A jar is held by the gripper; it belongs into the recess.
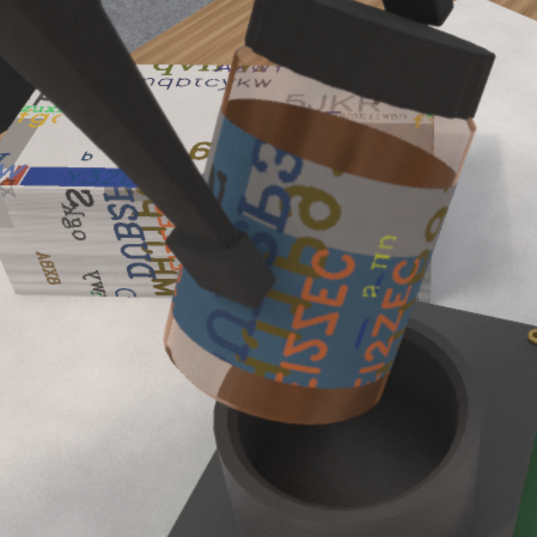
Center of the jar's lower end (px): (274,364)
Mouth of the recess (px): (348,403)
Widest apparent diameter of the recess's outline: 223 px
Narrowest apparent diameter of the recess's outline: 178 px
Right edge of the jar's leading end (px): (370,384)
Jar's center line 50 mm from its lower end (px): (340,146)
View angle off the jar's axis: 62°
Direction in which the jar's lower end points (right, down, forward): [-0.31, 0.90, 0.32]
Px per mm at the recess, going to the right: 4.5
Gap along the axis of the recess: 11.1 mm
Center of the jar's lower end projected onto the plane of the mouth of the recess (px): (279,396)
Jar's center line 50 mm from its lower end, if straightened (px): (242,177)
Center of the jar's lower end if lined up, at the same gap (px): (345,370)

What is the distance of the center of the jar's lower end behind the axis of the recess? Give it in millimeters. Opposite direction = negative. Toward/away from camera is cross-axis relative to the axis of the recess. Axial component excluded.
4.5

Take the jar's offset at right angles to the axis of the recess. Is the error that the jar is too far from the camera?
Yes

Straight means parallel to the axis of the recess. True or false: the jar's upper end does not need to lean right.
true

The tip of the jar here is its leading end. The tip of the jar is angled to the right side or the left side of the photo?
It is angled to the left side.

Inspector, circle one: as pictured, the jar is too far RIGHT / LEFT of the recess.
Left

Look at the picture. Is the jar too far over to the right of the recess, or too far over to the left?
left

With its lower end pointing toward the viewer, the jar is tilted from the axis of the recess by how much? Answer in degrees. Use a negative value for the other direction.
19

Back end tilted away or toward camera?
away
